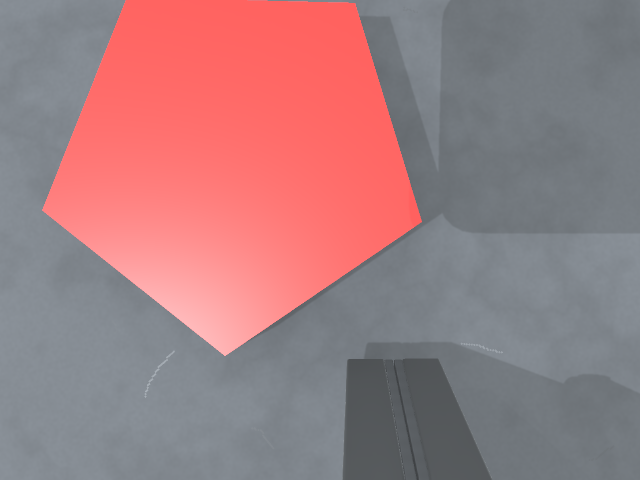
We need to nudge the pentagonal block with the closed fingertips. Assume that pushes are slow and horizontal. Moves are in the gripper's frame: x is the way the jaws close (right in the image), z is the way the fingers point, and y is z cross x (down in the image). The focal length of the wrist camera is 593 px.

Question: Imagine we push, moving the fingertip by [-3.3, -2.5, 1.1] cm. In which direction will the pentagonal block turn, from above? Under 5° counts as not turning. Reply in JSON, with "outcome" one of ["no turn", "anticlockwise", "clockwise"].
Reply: {"outcome": "clockwise"}

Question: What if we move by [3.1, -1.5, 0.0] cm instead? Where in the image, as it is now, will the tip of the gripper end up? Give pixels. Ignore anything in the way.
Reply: [607, 300]
